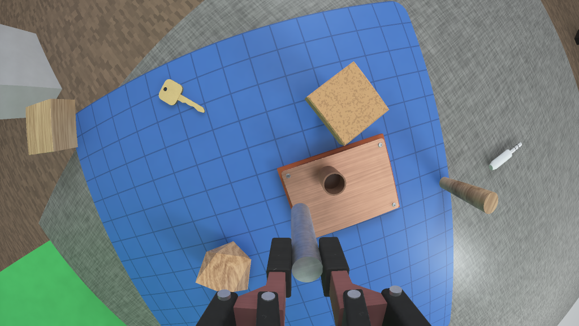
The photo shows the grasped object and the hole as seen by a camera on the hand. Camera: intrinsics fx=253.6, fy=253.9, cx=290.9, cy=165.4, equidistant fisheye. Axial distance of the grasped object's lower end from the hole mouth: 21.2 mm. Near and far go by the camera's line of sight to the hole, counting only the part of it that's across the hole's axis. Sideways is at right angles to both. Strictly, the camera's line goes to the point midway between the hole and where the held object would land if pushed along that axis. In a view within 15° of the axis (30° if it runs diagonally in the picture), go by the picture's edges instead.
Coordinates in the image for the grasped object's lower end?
[300, 212]
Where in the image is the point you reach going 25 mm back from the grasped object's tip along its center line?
[301, 225]
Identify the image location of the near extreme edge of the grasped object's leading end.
[296, 204]
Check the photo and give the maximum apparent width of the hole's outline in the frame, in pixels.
21 px
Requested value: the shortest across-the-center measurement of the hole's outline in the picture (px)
20 px
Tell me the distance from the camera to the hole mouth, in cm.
20.5 cm
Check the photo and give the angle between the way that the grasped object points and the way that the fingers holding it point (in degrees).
1.2 degrees
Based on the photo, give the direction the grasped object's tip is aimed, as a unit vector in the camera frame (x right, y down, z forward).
[-0.01, -0.16, 0.99]
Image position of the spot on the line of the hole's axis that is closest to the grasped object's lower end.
[340, 191]
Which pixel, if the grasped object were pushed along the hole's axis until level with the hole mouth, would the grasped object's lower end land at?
[298, 202]
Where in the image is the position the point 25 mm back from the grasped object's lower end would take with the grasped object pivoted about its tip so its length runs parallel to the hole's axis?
[303, 225]
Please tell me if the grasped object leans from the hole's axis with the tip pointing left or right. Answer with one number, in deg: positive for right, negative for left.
1.1
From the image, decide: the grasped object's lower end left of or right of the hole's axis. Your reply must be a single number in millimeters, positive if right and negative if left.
-32.7
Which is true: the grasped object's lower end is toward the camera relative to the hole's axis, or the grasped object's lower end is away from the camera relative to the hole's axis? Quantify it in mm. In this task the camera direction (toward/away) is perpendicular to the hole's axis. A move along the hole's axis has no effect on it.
away, 1.3 mm
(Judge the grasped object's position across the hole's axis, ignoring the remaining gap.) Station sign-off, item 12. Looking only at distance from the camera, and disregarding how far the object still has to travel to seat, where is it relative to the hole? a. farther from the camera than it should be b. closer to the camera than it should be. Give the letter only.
a
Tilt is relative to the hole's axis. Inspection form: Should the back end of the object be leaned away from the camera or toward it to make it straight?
The back end should be leaned 1.7° away from the camera.
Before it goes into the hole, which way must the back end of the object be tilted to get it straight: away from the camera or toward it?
The back end must be tilted 1.7° away from the camera.
